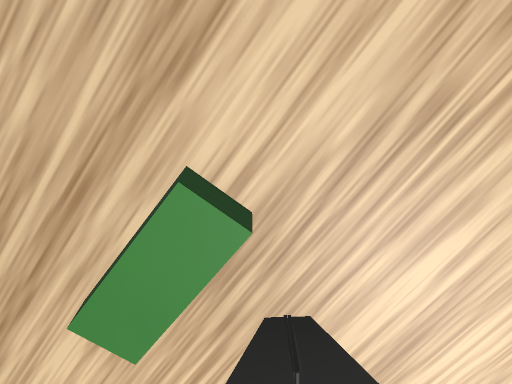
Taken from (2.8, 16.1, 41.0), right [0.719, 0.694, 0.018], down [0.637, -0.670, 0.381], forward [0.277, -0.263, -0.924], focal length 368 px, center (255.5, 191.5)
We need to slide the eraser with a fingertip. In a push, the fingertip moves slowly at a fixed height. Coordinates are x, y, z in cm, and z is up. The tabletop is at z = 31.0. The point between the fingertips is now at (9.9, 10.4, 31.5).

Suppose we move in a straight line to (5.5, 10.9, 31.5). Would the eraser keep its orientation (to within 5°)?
No
